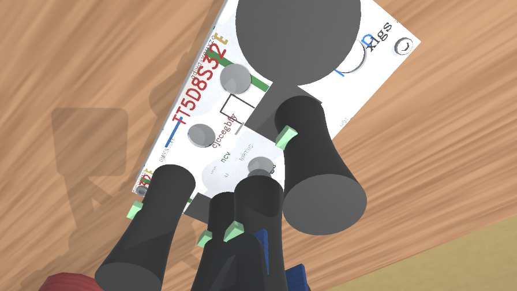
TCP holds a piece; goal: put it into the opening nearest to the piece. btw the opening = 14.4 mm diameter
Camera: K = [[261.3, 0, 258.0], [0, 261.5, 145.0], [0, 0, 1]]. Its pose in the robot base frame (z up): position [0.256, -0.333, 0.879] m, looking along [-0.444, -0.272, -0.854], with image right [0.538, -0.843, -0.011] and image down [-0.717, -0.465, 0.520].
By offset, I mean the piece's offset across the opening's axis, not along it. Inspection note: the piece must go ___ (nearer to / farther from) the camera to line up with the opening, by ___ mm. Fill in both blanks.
Nearer to, 2.5 mm

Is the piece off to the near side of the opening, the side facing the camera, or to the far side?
far

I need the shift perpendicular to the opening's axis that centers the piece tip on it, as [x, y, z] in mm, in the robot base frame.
[2.4, 0.8, 0.0]

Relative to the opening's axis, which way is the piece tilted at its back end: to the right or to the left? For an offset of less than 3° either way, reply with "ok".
ok

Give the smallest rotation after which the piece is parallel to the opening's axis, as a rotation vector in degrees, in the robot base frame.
[1, 0, 0]

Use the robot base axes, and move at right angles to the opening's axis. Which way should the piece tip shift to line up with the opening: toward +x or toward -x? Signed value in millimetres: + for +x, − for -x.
+2.4

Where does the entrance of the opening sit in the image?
[260, 168]

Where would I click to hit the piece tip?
[259, 178]

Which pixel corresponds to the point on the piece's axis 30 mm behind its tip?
[258, 220]

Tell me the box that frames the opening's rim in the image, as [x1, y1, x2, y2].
[247, 157, 273, 178]

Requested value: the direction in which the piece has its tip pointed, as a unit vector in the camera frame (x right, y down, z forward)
[0.02, -0.52, 0.85]

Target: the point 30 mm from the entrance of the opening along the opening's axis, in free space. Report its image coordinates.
[260, 206]

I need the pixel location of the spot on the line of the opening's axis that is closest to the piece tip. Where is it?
[260, 174]

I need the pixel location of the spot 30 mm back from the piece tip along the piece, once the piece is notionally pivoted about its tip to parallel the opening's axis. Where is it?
[258, 220]

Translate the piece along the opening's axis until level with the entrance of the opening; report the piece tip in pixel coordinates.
[259, 171]

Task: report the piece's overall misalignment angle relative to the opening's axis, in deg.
1°
